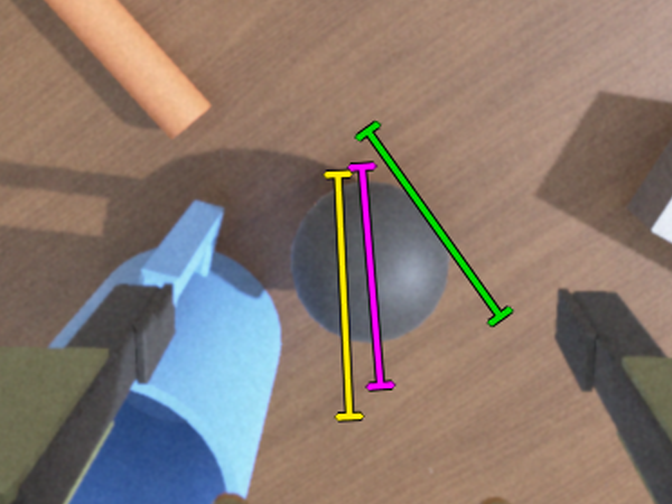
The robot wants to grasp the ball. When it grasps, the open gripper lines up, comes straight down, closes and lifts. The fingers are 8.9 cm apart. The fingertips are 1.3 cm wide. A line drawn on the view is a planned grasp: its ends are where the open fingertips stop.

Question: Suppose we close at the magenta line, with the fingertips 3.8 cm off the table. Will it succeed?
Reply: Yes
